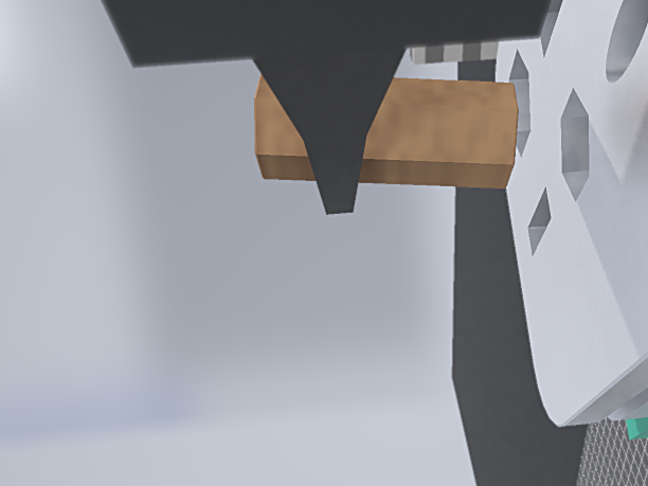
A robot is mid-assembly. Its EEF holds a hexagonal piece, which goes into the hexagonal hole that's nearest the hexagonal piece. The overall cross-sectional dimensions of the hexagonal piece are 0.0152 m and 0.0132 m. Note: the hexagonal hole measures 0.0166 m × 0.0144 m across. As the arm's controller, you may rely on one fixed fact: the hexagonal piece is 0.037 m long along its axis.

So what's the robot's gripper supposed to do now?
Tilt the hexagonal piece's tail end 7° toward the bottom of the picture and 4° to the near side, pivoting on its leading end. Shift the hexagonal piece 2.1 mm toward the bottom of the picture and 1.3 mm to the near side. Then guide it straight in.
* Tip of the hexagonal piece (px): (510, 136)
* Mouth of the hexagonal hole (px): (574, 145)
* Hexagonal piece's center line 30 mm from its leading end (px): (309, 128)
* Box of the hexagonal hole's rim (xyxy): [560, 90, 589, 199]
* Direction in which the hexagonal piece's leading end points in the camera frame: [1.00, 0.03, 0.04]
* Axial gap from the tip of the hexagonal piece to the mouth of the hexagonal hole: 9.3 mm
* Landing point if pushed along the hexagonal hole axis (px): (571, 131)
